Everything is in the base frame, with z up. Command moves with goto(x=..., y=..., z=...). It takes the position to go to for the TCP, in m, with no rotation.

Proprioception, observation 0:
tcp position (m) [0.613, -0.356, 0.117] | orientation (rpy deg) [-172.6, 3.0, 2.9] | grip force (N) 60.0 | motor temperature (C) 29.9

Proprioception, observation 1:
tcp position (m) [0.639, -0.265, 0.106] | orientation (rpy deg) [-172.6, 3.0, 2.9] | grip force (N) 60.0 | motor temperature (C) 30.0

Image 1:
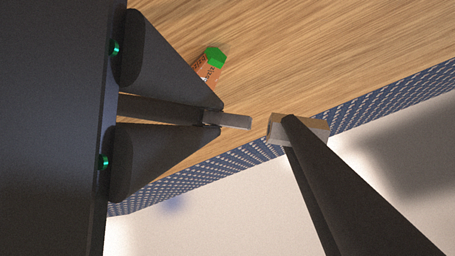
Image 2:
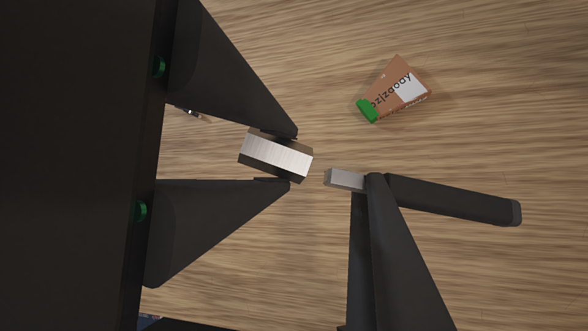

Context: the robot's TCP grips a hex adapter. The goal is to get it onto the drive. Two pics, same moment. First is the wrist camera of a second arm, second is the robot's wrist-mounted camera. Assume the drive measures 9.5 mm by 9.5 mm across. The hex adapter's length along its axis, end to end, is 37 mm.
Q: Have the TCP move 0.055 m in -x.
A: goto(x=0.584, y=-0.265, z=0.106)

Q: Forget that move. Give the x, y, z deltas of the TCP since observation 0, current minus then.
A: [0.026, 0.091, -0.011]

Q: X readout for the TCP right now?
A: 0.639
